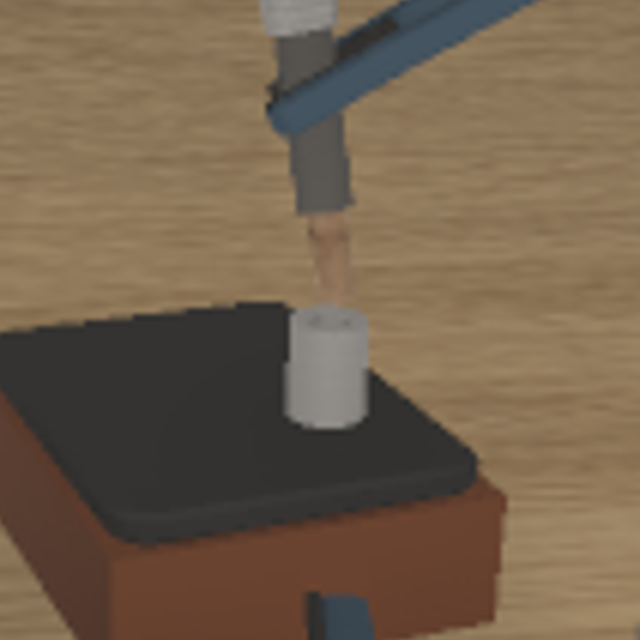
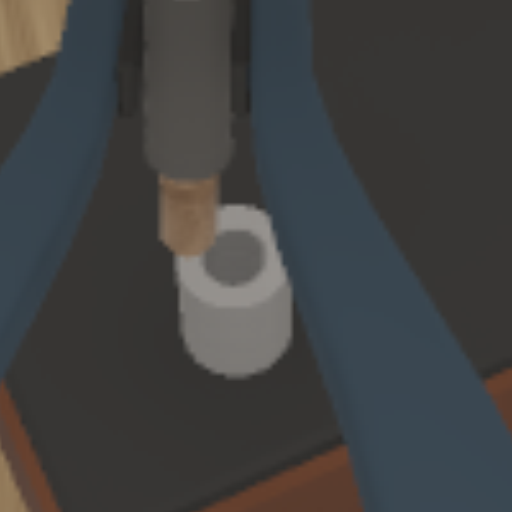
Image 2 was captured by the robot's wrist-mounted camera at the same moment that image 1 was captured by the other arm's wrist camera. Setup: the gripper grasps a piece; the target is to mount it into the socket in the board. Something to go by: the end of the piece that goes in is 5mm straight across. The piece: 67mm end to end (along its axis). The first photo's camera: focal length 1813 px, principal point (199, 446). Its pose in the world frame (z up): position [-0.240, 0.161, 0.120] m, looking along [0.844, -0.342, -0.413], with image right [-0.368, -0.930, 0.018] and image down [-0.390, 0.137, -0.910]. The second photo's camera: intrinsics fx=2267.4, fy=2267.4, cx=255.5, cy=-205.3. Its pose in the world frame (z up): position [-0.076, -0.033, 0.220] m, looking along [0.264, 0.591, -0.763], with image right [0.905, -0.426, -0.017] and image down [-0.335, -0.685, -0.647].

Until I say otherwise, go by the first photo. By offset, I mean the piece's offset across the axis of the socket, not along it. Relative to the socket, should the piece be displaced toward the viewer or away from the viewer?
Away from the viewer

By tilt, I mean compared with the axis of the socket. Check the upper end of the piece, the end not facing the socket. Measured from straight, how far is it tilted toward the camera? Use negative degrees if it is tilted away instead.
-2°

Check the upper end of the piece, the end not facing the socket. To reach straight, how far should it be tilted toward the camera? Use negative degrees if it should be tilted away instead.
2°

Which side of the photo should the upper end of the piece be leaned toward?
The right.

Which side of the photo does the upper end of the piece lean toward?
The left.

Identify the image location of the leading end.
(337, 299)

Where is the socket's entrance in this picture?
(329, 319)

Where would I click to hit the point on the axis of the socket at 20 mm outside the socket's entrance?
(337, 172)

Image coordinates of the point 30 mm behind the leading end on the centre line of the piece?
(307, 68)

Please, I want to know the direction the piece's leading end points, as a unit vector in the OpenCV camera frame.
[0.15, 0.92, 0.37]

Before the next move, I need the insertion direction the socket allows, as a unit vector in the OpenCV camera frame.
[-0.02, 0.91, 0.41]

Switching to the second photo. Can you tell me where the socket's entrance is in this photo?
(233, 255)

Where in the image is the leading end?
(188, 240)

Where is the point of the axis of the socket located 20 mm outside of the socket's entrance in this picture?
(227, 138)

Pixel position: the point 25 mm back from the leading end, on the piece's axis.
(188, 45)

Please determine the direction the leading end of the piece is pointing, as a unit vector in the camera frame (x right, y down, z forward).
[-0.02, 0.77, 0.64]

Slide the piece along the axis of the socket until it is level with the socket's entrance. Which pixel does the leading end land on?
(190, 263)

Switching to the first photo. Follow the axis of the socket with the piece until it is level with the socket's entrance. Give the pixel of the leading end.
(335, 330)
